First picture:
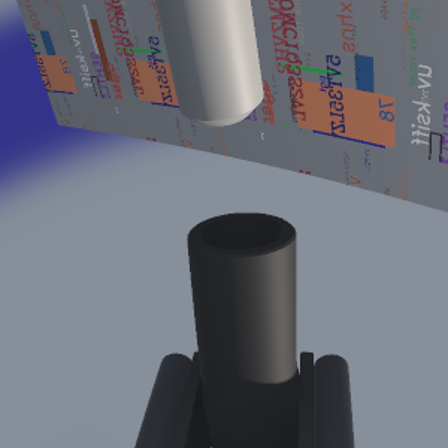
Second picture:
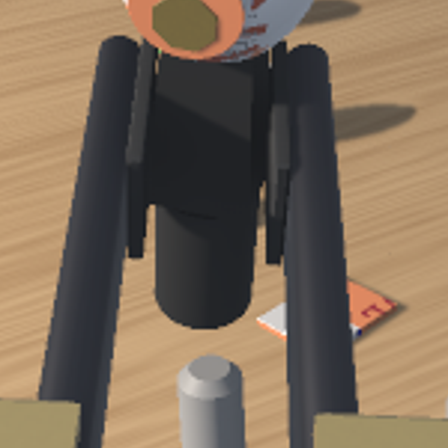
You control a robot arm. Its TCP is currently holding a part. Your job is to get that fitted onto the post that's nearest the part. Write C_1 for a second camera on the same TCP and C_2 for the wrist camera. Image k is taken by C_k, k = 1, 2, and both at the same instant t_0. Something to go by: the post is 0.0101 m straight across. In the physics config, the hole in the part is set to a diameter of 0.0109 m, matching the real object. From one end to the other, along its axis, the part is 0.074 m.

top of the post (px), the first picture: [223, 113]
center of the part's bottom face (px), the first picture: [241, 231]
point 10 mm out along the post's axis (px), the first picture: [236, 180]
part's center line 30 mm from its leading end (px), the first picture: [250, 410]
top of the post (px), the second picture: [209, 367]
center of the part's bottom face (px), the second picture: [203, 292]
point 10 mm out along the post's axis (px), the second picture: [206, 312]
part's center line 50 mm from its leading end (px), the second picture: [215, 16]
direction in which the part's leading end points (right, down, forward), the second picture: [-0.04, 0.83, 0.56]
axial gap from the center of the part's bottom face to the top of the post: 16 mm
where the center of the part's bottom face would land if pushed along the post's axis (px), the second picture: [208, 382]
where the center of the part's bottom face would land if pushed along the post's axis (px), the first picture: [221, 127]
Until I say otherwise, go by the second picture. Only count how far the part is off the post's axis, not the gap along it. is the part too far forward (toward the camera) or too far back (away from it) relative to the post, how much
too far forward, 3 mm
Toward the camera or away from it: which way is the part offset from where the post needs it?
Toward
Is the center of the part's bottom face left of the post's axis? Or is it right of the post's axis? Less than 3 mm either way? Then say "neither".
neither
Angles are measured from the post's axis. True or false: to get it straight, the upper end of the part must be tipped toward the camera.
False
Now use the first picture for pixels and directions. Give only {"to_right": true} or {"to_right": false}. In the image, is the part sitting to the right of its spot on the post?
{"to_right": false}
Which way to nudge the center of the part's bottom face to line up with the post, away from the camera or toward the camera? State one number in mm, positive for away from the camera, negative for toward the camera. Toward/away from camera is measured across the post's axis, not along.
3
